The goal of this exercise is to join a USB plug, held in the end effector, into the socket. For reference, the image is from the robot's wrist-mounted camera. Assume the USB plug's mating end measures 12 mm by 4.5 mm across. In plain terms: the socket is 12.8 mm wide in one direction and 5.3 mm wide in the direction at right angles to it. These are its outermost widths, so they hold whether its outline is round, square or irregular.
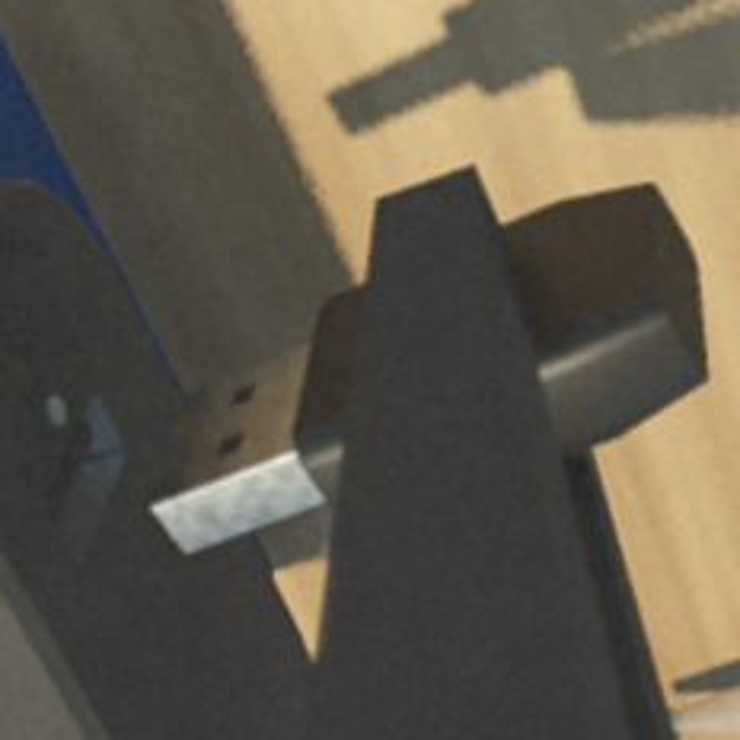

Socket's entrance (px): (88, 475)
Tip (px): (183, 472)
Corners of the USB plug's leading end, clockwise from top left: (182, 393), (216, 440), (184, 557), (147, 508)
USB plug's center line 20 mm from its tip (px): (444, 369)
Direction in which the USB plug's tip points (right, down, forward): [-0.84, 0.39, 0.37]
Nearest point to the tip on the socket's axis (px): (173, 453)
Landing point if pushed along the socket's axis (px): (98, 494)
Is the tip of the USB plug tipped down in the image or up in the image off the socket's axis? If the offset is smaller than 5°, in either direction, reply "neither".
Down
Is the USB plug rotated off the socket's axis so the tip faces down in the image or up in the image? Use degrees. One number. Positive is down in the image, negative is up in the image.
6
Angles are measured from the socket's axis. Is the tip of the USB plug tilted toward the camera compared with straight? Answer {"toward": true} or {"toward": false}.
{"toward": false}
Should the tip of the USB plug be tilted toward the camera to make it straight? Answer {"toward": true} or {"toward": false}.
{"toward": true}
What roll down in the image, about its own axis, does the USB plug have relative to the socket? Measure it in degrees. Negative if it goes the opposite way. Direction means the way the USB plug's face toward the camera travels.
3
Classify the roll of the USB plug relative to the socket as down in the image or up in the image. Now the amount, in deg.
3° down
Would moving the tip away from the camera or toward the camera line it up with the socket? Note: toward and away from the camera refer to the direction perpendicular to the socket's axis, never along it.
Toward
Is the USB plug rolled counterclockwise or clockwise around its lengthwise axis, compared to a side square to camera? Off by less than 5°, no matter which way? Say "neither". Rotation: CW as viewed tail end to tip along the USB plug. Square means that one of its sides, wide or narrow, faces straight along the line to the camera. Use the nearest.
Counterclockwise
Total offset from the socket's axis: 1.6 mm
